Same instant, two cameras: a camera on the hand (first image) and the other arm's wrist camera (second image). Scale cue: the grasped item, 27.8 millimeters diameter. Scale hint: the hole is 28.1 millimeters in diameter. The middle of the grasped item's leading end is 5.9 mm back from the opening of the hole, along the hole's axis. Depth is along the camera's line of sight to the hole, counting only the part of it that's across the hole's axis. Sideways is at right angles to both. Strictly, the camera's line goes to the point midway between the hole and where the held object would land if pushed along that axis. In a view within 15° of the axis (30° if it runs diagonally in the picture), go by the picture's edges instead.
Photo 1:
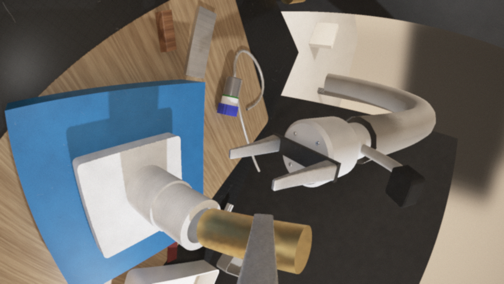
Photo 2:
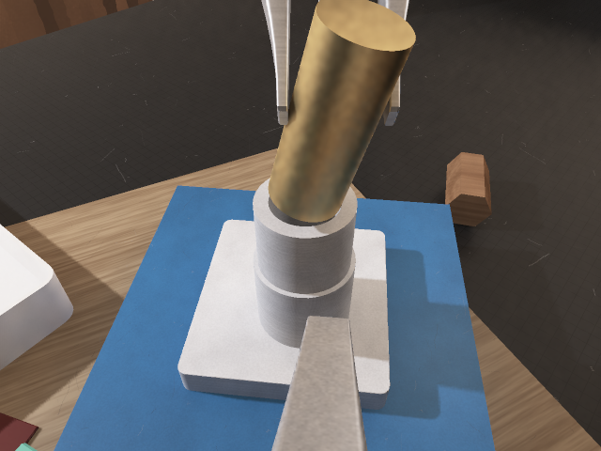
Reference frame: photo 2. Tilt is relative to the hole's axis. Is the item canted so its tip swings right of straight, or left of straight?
Left
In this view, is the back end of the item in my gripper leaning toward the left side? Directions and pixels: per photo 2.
No
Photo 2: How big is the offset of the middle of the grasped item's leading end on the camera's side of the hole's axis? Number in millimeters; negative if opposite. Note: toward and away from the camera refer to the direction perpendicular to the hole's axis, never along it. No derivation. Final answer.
2
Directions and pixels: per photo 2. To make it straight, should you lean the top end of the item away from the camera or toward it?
away
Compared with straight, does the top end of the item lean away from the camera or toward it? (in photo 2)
toward
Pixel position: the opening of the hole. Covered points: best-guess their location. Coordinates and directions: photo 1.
(202, 225)
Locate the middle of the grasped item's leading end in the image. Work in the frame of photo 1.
(210, 227)
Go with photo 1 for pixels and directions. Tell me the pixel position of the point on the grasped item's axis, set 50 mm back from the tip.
(277, 244)
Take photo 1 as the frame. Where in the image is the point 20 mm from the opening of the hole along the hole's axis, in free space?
(224, 239)
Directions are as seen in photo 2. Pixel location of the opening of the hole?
(305, 201)
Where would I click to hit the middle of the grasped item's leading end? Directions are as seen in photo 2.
(305, 193)
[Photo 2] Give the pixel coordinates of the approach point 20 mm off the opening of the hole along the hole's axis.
(305, 157)
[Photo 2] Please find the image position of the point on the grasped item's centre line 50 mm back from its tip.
(347, 74)
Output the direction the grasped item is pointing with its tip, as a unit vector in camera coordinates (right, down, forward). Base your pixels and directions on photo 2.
[-0.24, 0.64, 0.73]
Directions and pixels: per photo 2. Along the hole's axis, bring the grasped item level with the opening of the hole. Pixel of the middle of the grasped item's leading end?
(305, 205)
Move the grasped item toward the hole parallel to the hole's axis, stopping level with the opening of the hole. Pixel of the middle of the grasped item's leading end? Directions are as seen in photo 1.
(204, 224)
